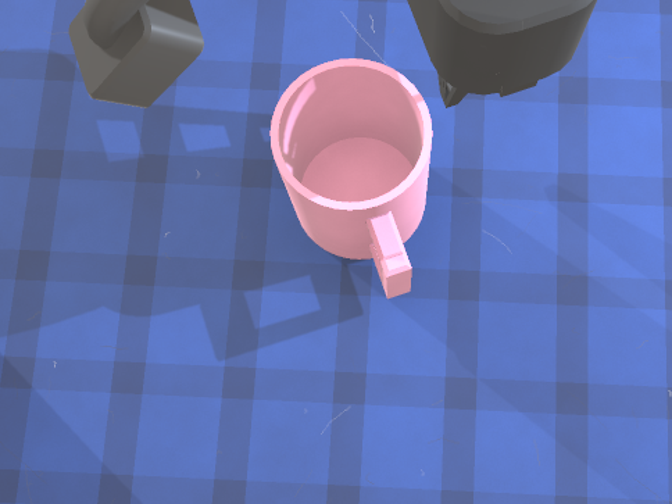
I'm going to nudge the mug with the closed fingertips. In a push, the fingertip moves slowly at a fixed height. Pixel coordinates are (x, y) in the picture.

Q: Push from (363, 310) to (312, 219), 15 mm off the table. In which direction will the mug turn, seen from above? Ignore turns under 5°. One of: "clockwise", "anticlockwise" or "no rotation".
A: clockwise

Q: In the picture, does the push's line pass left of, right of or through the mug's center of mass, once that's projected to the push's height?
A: Left of it

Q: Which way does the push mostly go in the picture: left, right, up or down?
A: up
